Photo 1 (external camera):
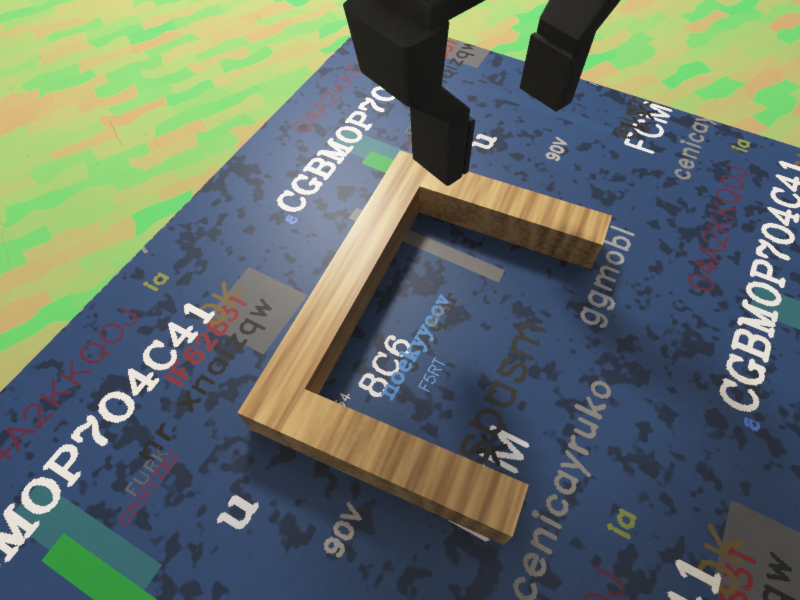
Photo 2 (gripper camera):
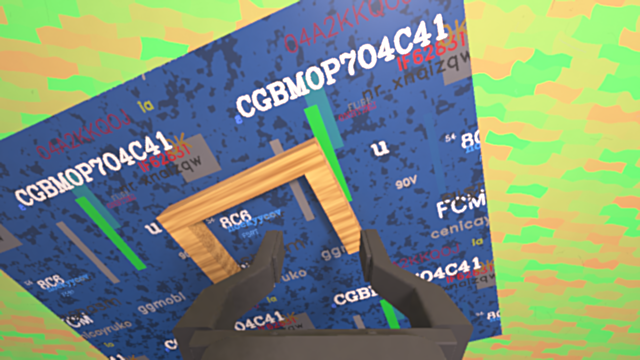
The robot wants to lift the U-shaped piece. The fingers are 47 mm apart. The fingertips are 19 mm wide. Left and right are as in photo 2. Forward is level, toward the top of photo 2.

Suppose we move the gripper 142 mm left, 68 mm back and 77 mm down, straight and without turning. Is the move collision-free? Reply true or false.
false

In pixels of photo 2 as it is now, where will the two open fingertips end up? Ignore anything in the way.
[157, 247] and [203, 246]

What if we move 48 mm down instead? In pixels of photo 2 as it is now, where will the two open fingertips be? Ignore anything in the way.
[291, 204] and [350, 203]
